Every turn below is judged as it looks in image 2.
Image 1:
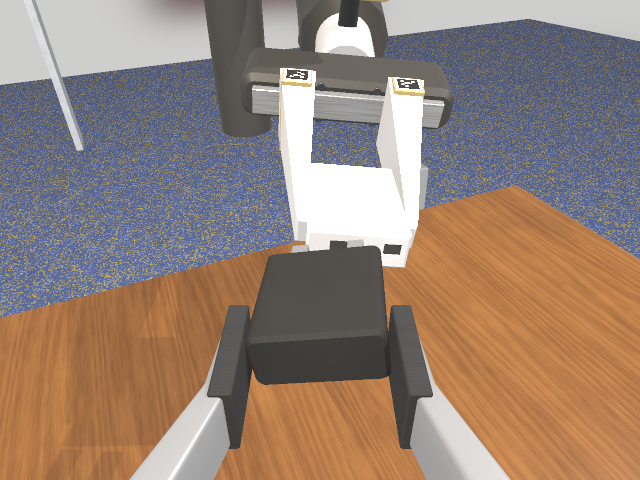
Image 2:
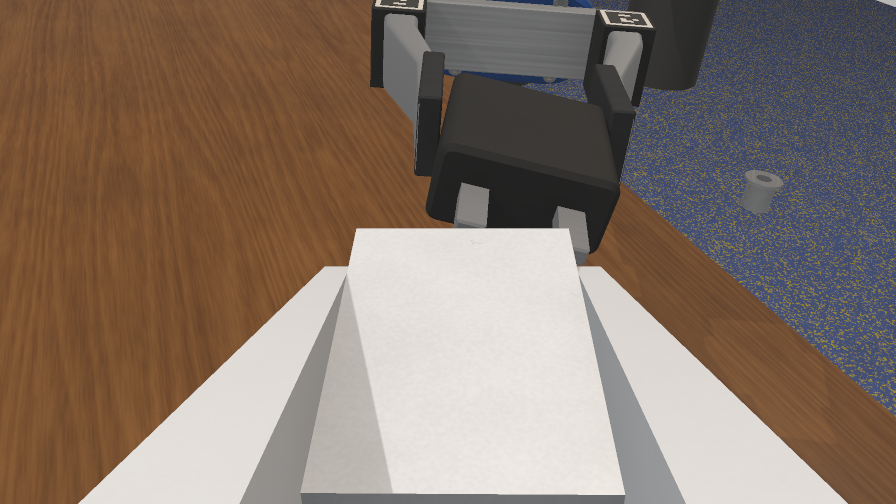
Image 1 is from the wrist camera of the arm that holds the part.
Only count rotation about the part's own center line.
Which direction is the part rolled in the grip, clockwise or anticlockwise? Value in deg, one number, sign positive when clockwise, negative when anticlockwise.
9
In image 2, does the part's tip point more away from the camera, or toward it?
toward
